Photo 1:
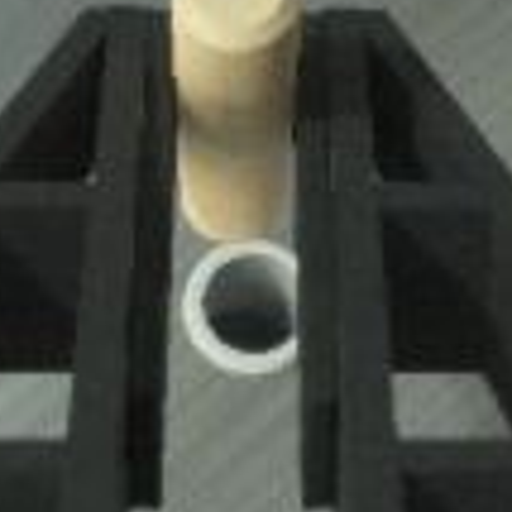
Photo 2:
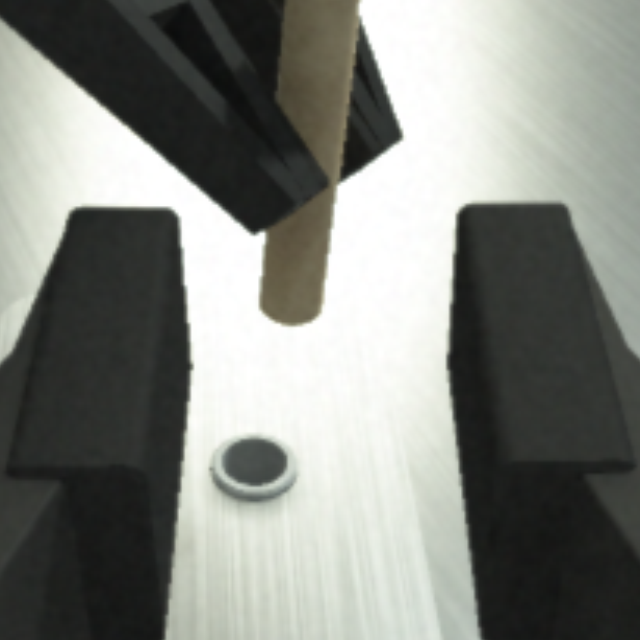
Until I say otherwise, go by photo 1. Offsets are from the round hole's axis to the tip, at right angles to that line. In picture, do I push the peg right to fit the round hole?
Yes
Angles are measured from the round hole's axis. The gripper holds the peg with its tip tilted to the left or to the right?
The tip is tilted to the right.
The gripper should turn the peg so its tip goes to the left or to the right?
So the tip goes to the left.
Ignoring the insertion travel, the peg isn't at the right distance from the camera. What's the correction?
Bring it closer to the camera.
